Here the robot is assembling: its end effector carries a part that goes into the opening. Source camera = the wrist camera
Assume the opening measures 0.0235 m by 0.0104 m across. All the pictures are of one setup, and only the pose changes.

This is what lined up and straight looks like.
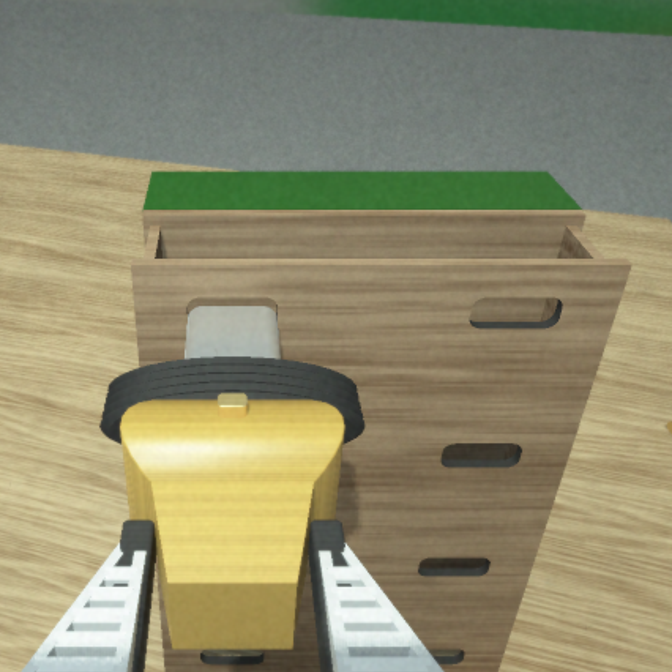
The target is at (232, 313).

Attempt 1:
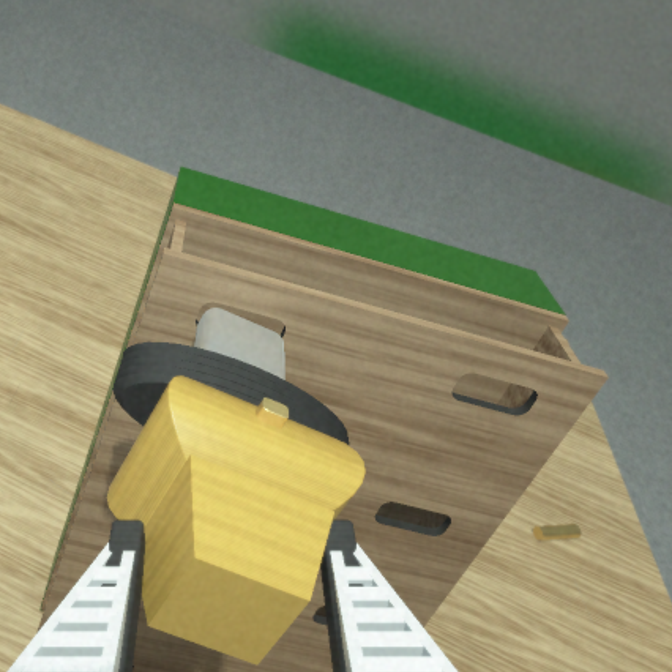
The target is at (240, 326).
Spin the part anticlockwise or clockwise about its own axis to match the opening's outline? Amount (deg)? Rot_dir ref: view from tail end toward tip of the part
8.0° anticlockwise

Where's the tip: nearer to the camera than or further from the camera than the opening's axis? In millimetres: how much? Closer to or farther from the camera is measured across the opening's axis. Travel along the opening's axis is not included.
0.2 mm nearer

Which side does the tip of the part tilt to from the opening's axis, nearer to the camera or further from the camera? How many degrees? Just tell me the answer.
2.5° further

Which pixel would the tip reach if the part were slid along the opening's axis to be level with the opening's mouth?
(240, 325)

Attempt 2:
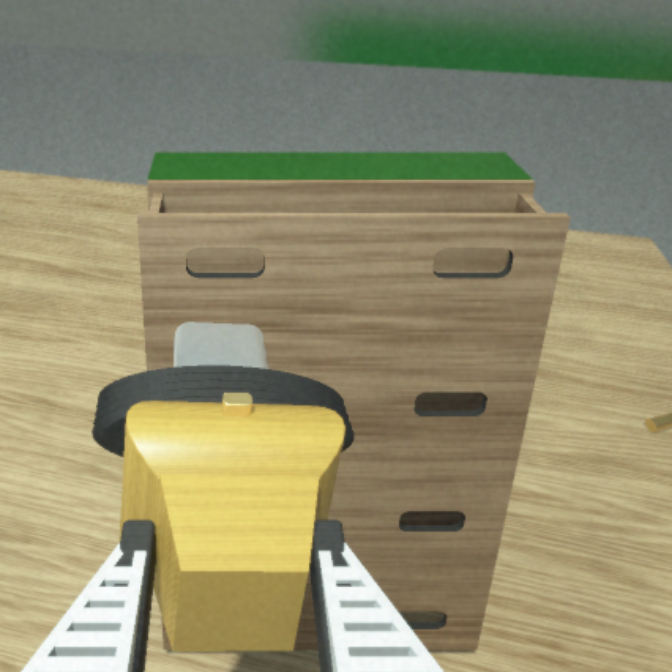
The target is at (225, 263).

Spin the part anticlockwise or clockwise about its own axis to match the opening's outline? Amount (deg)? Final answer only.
5.8° anticlockwise

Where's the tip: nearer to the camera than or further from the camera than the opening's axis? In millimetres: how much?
4.8 mm further

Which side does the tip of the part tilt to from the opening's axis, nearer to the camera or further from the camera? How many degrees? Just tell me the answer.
1.6° further

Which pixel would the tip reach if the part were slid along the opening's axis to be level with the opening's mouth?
(220, 276)

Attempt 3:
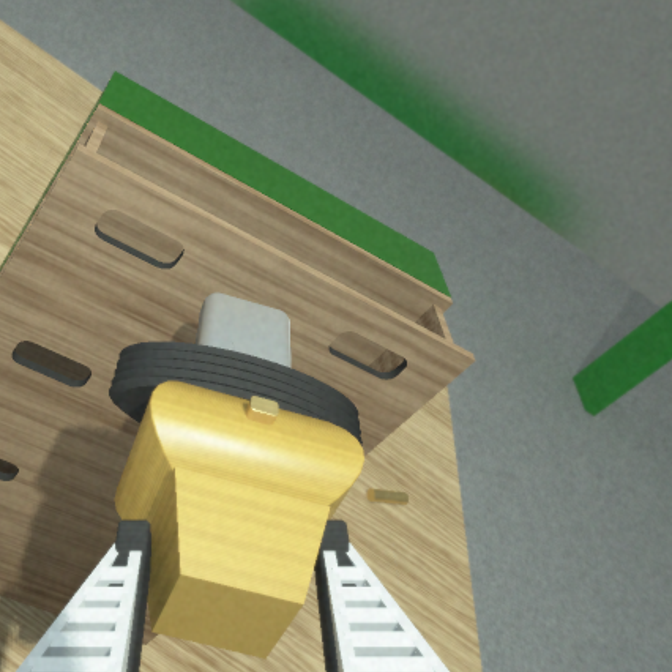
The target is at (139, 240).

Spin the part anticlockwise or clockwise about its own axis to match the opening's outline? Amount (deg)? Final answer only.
14.9° clockwise

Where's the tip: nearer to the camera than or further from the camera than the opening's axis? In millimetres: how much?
12.4 mm further

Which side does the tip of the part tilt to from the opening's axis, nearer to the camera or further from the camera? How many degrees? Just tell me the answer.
0.3° further

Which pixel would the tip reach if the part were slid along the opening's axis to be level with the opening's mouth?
(245, 290)

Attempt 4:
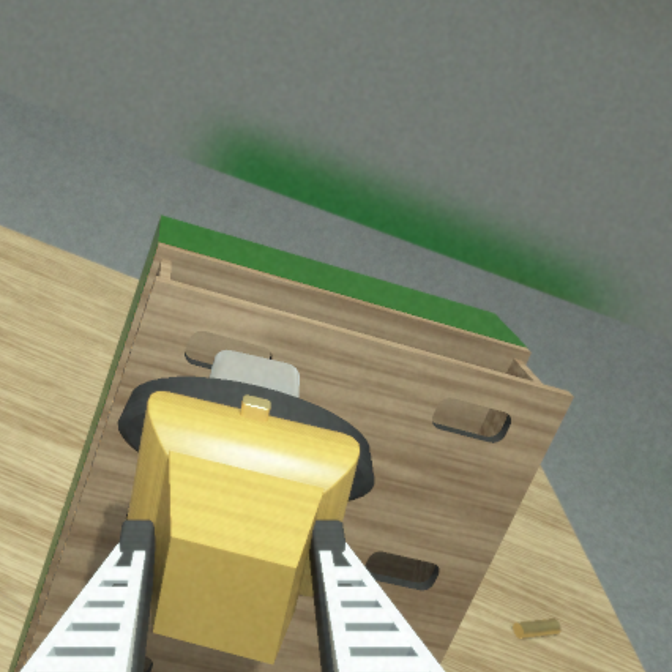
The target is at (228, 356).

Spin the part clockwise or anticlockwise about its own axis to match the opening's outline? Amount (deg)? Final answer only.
8.5° clockwise

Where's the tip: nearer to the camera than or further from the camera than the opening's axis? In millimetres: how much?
2.8 mm further

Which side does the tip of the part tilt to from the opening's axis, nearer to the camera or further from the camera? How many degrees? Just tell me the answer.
5.1° further

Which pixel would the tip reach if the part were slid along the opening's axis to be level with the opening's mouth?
(253, 361)
